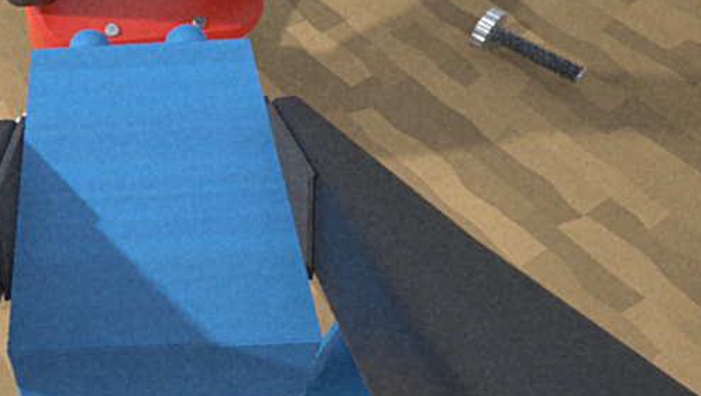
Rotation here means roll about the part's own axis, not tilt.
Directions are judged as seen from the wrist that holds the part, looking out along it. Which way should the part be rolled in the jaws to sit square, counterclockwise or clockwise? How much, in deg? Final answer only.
2 deg counterclockwise
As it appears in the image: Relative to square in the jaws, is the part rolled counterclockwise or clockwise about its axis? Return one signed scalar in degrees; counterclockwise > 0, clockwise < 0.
-2
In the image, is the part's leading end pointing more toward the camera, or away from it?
Away
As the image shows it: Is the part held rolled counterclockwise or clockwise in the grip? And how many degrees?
2 deg clockwise
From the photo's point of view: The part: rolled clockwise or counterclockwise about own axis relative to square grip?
Clockwise
